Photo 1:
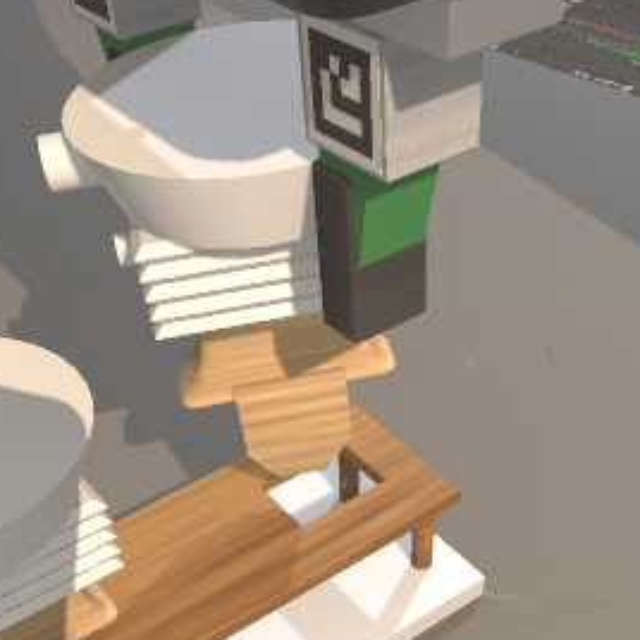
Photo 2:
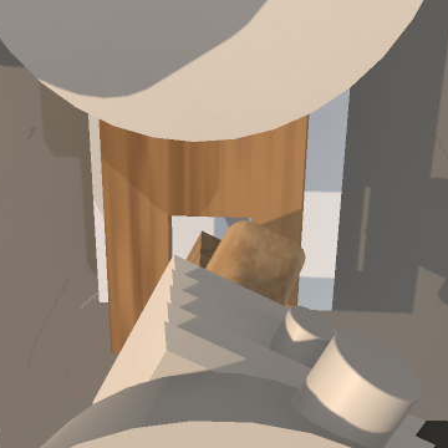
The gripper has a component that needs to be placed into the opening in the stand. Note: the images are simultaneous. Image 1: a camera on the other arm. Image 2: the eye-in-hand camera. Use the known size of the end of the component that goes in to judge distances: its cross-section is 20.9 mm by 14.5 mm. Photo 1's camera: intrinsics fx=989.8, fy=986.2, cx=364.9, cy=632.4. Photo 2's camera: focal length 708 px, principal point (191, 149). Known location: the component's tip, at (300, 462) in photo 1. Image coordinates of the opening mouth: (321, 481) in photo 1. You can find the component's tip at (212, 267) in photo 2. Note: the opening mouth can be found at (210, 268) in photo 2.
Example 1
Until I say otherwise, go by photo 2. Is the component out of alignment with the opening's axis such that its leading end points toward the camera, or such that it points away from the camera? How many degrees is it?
away, 3°

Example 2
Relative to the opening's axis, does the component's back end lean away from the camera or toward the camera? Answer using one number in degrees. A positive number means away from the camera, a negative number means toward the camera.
-3

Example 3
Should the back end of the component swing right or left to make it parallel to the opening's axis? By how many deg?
left, 1°

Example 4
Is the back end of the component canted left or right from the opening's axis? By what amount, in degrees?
right, 1°

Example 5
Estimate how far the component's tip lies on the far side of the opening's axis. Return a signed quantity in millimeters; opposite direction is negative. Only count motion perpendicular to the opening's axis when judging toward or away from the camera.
-5

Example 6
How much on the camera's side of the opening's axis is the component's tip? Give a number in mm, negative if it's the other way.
5

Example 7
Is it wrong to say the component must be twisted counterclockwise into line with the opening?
No

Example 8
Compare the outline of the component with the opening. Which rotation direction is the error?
Clockwise

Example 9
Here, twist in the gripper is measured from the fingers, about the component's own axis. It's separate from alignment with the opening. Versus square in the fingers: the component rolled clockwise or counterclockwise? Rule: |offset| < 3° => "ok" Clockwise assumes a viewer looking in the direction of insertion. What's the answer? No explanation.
clockwise
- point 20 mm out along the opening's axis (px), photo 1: (318, 408)
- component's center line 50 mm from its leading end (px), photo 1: (266, 245)
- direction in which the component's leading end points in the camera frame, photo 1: [0.07, 0.61, 0.79]
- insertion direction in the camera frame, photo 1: [0.01, 0.62, 0.79]
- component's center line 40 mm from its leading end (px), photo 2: (208, 408)
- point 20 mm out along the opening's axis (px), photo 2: (205, 327)
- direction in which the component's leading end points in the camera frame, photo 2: [0.04, -0.31, 0.95]
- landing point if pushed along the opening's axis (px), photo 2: (214, 247)
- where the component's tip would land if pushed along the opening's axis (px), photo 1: (302, 489)
